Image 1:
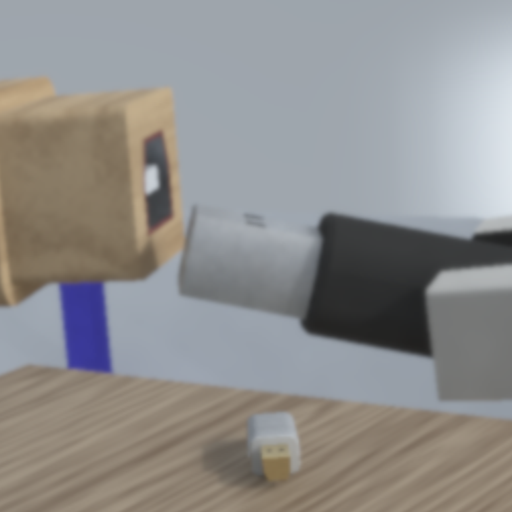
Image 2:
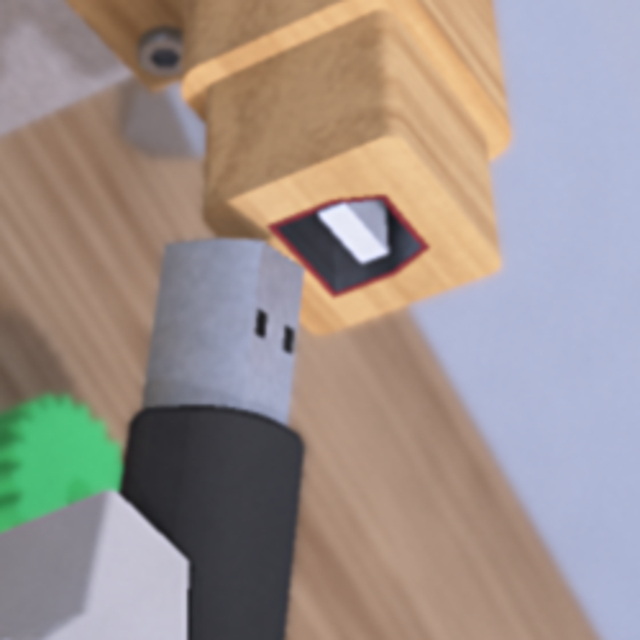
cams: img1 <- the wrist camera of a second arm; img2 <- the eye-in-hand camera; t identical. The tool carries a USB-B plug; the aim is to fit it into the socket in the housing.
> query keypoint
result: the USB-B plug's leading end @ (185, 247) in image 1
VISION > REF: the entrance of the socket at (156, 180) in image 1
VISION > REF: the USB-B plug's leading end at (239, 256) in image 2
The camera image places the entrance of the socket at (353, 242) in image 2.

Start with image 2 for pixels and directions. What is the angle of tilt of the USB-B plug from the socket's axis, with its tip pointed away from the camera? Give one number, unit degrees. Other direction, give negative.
-21
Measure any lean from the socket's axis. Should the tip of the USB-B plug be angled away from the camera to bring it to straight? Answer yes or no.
yes
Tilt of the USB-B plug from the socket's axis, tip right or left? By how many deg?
7 deg right
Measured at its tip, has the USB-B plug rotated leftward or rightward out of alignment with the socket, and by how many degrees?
Rightward, 7°
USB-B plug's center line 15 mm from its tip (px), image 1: (344, 278)
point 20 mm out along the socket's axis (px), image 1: (365, 168)
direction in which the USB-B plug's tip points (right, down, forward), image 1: [-0.98, -0.19, 0.01]
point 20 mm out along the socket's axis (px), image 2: (364, 479)
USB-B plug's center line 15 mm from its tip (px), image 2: (212, 470)
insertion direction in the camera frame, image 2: [0.03, -0.70, 0.72]
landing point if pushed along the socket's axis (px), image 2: (240, 211)
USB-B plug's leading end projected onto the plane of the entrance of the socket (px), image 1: (142, 249)
